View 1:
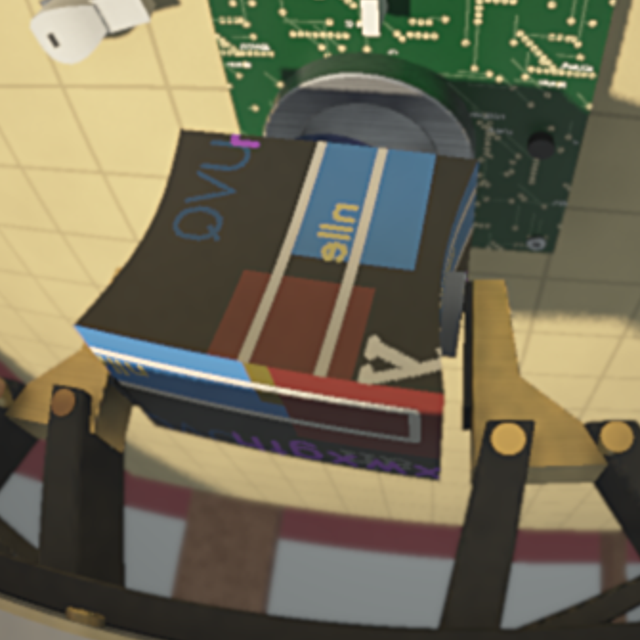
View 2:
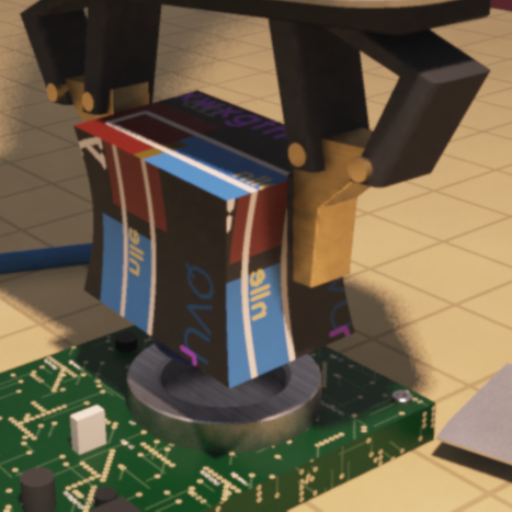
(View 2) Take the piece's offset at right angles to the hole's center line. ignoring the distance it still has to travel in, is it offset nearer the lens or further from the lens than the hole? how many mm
nearer the lens, 5.5 mm

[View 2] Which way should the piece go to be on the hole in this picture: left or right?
right

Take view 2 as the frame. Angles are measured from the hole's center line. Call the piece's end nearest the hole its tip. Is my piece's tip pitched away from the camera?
Yes.

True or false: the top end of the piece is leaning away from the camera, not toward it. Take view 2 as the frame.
False
